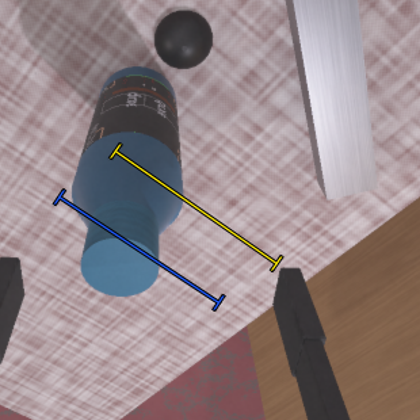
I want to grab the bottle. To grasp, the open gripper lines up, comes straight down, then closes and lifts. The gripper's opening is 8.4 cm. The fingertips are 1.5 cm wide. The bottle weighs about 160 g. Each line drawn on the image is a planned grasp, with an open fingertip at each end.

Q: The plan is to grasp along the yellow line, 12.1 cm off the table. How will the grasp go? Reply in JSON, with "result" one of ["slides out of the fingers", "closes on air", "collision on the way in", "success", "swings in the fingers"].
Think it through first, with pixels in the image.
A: Open fingertips: (115, 151) and (276, 263)
Way in: clear.
Between the pads: nothing. They close 0.4 cm to the side of it.
Answer: {"result": "closes on air"}
